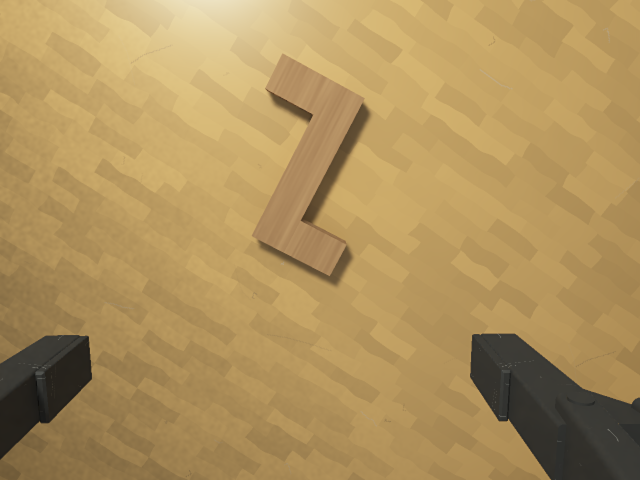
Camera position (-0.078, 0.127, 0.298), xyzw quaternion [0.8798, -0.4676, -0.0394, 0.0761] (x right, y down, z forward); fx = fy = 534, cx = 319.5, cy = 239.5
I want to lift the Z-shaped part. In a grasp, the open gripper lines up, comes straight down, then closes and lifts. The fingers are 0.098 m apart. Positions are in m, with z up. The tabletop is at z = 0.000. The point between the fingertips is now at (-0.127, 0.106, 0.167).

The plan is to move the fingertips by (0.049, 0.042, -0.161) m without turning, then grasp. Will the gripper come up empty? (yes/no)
no
